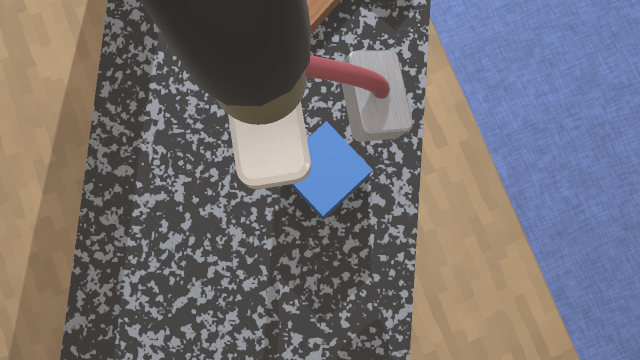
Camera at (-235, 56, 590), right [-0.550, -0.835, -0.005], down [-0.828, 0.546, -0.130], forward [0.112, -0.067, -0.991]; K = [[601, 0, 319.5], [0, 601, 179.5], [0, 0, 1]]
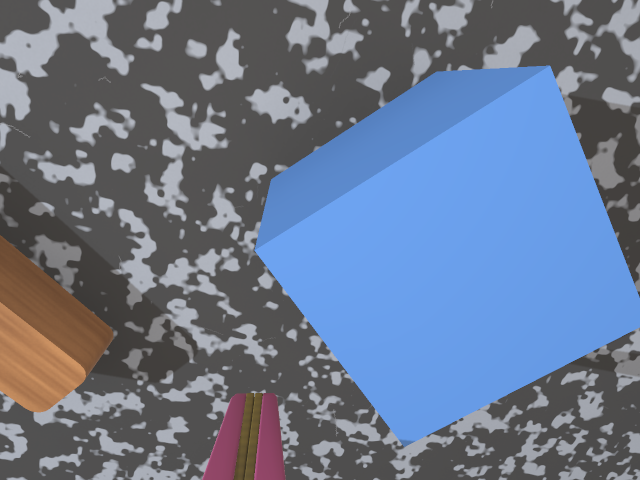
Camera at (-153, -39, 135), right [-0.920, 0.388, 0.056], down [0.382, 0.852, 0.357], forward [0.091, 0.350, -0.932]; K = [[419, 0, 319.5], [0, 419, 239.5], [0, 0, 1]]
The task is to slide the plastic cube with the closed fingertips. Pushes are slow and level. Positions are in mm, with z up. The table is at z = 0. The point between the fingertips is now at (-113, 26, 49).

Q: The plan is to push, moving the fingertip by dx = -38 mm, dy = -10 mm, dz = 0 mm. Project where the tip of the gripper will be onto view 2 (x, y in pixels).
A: (380, 311)

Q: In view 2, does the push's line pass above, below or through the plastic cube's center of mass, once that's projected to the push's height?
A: Through it

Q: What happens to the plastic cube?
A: It slides along with almost no turn.
